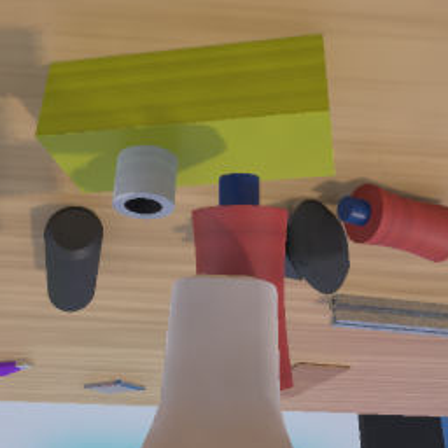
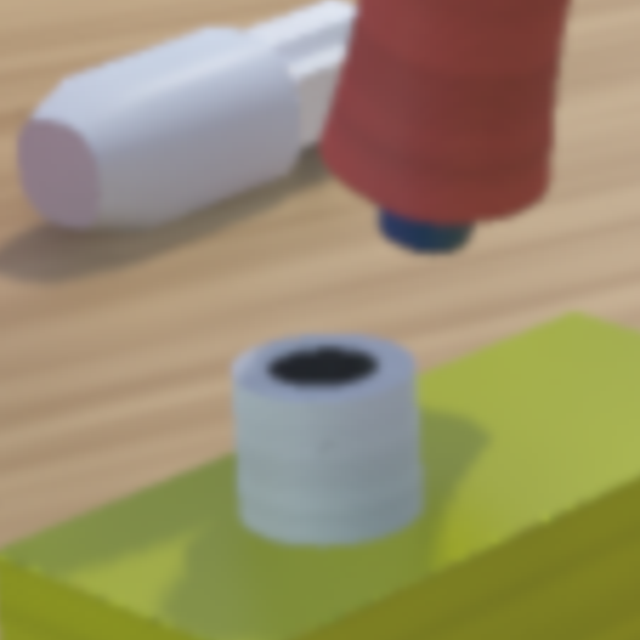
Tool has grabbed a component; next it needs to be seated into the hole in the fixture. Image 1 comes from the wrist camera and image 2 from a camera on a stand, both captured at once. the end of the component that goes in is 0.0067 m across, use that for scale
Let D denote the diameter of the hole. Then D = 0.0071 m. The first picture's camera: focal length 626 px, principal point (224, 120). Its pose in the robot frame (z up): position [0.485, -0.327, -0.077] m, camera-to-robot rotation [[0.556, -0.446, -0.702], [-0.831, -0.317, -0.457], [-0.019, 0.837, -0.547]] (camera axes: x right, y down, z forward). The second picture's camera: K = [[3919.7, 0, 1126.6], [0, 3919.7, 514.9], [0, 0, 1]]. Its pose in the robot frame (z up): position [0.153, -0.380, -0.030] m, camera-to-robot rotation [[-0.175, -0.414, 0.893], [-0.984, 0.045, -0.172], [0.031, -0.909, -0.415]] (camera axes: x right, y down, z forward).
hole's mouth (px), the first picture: (143, 206)

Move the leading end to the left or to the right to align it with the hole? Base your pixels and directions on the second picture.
left
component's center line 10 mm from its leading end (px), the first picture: (239, 238)
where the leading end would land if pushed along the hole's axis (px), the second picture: (424, 244)
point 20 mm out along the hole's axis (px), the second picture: (305, 66)

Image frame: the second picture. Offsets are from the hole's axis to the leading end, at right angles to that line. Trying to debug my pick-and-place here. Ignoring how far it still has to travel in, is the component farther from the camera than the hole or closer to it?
Farther

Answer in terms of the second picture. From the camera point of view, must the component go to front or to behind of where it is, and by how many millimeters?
To front, 21.5 mm
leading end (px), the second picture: (424, 229)

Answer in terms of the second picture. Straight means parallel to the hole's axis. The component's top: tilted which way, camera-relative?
Toward the camera.

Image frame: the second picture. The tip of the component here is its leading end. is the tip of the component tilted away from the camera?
yes
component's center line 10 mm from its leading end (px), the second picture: (445, 107)
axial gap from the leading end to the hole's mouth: 0.11 cm
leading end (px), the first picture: (239, 176)
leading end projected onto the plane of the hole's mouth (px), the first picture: (239, 171)
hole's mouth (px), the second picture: (323, 367)

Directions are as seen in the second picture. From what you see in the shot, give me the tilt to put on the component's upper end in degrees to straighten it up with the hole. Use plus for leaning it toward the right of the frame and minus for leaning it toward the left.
-10°
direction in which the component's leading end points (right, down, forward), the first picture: [0.00, -0.96, 0.28]
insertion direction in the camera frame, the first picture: [0.02, -0.84, 0.55]
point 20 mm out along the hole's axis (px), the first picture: (132, 314)
